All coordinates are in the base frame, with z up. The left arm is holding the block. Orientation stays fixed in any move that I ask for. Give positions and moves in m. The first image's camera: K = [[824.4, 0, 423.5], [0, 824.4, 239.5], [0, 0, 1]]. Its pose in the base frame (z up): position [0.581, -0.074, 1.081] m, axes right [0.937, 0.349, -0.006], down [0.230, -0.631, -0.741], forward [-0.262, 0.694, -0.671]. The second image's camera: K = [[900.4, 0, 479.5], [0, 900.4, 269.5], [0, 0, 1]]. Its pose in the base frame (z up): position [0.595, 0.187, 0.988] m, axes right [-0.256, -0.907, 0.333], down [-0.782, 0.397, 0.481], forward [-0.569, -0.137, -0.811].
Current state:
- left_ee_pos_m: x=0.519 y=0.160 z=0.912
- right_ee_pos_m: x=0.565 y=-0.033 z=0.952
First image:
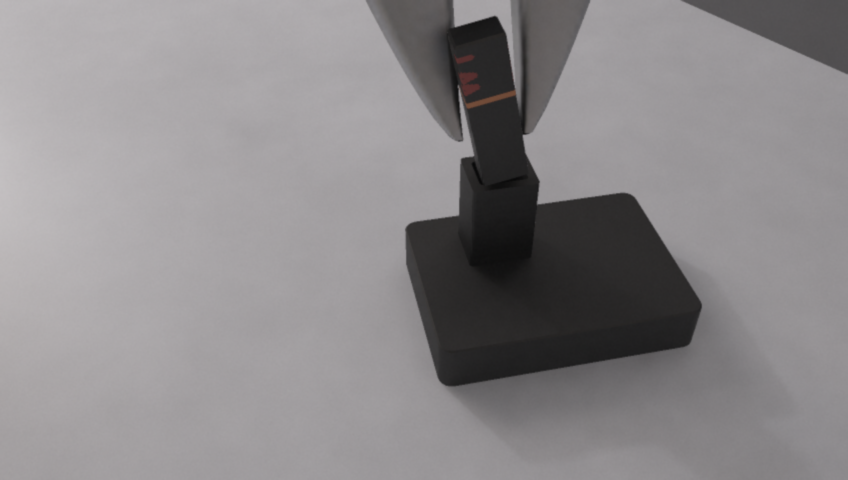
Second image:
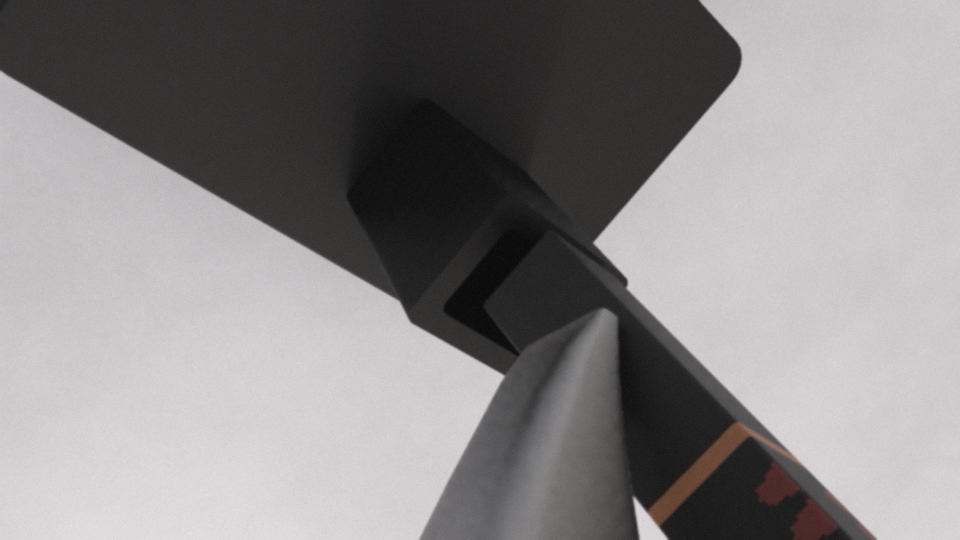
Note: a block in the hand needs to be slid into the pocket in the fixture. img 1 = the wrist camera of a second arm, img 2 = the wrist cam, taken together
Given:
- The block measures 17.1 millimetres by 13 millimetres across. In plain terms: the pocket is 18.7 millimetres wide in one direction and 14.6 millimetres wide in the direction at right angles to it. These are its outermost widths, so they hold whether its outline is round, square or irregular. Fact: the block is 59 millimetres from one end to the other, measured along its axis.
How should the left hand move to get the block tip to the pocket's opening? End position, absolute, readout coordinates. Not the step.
x=0.517 y=0.163 z=0.909

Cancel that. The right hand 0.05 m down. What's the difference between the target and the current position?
x=0.000 y=0.000 z=-0.050
